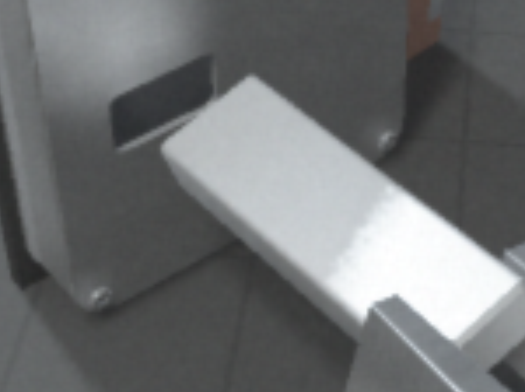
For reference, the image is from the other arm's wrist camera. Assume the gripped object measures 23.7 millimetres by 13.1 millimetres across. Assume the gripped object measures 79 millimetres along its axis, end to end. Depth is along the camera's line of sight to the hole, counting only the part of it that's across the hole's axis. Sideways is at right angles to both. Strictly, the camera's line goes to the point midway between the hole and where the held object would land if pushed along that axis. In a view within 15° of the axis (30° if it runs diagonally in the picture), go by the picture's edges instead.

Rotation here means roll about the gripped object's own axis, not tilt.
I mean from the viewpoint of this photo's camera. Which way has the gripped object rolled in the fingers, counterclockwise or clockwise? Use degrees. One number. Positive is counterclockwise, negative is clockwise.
31
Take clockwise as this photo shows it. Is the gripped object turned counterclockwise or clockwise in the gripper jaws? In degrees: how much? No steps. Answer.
Counterclockwise, 31 degrees
